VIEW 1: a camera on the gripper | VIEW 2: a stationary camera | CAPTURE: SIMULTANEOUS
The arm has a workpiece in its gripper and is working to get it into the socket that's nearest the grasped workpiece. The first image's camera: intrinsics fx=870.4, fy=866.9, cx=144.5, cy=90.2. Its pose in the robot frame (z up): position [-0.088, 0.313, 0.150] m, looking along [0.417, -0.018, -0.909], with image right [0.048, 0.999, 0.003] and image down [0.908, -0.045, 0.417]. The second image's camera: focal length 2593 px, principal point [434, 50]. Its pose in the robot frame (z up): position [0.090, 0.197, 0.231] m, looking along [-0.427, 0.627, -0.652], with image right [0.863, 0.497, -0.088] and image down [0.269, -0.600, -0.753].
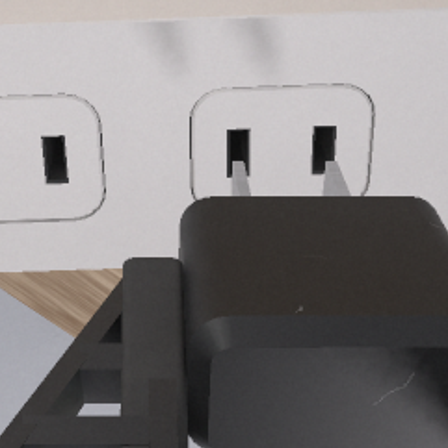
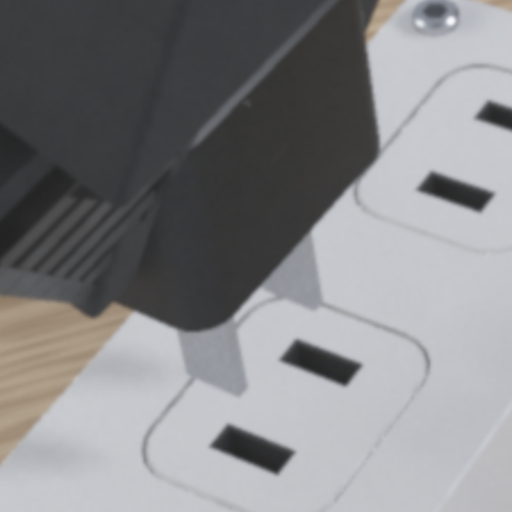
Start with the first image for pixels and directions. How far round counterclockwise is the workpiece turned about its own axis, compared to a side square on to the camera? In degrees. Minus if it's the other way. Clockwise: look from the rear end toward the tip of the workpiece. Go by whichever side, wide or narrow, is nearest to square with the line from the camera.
-17
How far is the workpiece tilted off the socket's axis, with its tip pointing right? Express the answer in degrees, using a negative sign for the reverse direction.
0
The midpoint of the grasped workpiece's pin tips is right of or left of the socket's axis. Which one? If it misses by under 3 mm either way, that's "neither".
neither
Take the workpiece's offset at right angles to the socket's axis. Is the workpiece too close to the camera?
Yes.
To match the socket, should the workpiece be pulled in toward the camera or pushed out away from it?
Pushed out
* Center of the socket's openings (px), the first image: [281, 152]
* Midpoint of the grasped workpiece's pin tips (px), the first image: [282, 179]
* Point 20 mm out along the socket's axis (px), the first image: [303, 226]
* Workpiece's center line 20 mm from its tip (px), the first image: [307, 266]
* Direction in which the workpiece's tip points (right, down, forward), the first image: [0.00, -0.42, 0.91]
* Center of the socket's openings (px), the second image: [287, 405]
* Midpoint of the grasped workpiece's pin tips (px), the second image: [256, 340]
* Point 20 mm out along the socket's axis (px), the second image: [260, 265]
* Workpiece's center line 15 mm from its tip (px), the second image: [235, 231]
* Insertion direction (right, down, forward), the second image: [0.09, 0.75, 0.65]
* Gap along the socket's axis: 10.2 mm
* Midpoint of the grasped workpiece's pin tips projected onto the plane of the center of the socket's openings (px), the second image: [269, 409]
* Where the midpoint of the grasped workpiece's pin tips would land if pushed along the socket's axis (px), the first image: [272, 144]
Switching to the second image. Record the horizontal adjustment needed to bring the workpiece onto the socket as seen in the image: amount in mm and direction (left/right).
1.8 mm right
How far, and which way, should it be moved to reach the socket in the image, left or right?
1.8 mm right
